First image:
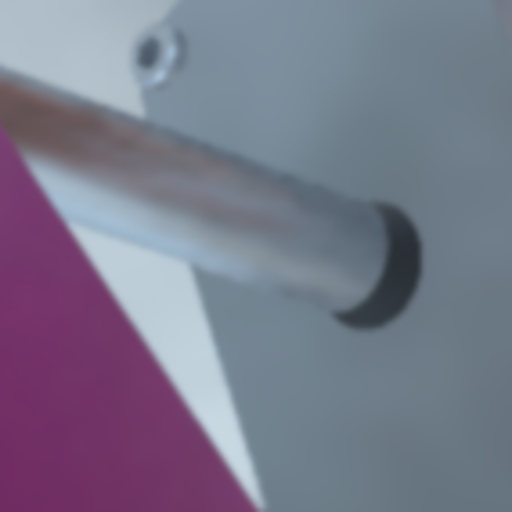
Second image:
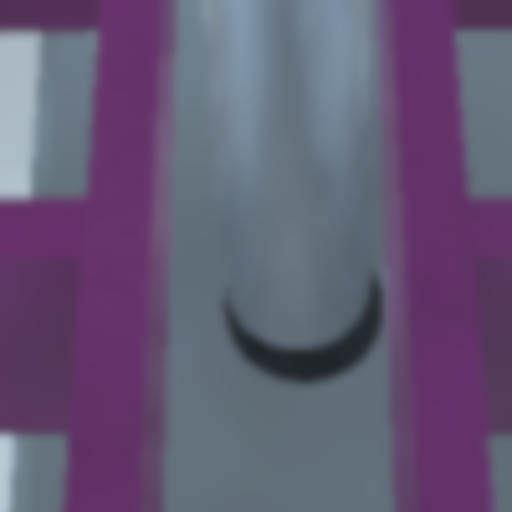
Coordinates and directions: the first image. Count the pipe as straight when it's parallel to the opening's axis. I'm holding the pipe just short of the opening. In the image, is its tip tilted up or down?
Down
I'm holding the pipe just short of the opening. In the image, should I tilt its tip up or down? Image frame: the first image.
Up
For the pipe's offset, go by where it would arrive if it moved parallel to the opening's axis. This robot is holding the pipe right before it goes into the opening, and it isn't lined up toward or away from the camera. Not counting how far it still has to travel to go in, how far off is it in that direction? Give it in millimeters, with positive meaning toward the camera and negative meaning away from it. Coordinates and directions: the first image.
-0.7 mm
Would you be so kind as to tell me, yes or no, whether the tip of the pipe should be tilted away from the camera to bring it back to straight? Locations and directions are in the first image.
Yes
